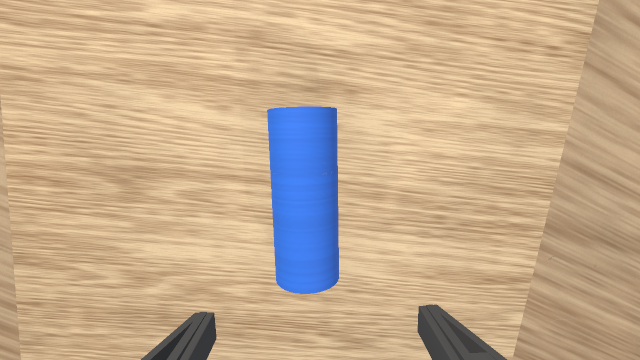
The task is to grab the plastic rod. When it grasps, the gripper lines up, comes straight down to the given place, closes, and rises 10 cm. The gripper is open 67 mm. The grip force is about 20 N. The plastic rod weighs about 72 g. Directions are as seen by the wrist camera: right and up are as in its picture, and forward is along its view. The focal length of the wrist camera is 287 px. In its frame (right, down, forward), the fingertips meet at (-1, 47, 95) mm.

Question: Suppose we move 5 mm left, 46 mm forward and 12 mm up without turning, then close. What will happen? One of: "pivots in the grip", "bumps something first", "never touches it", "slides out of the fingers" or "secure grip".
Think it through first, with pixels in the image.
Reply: Open fingertips: (240, 252) and (376, 248)
Their height above the table: 28 mm
Way in: clear.
The fingers overlap it by 6 mm from their tips.
They meet a corner or a slope.
That's too steep for friction to hold.
Answer: slides out of the fingers
